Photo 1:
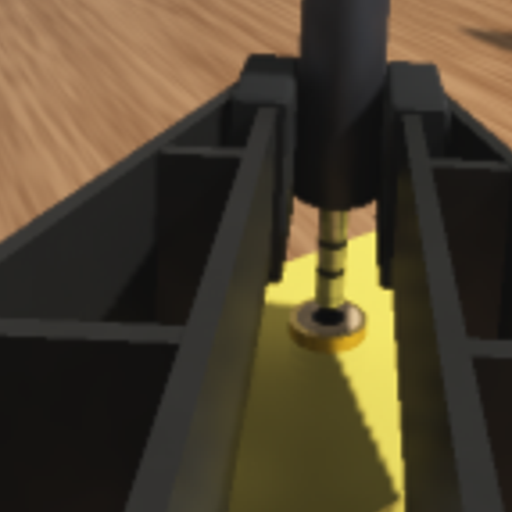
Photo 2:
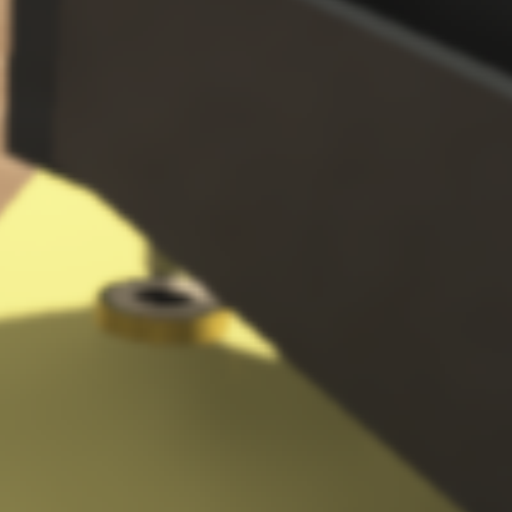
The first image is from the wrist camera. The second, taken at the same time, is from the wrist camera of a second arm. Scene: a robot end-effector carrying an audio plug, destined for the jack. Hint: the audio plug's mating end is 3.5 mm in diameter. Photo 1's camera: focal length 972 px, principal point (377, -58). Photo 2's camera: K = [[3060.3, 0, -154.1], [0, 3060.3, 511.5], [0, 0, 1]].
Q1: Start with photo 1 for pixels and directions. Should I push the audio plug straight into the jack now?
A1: Yes. It's lined up and straight, so slide it straight in.
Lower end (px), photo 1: (328, 304)
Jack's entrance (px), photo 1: (328, 317)
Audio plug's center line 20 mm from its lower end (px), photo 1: (338, 143)
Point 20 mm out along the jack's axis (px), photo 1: (337, 156)
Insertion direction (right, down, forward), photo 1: [-0.06, 0.99, 0.16]
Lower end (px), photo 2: (165, 274)
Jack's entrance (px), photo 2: (163, 297)
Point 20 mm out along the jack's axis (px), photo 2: (183, 8)
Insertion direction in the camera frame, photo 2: [-0.02, 0.92, 0.39]
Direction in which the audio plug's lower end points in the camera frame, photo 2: [-0.02, 0.92, 0.39]
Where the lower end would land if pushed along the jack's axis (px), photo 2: (164, 298)
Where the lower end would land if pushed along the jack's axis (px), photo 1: (328, 317)
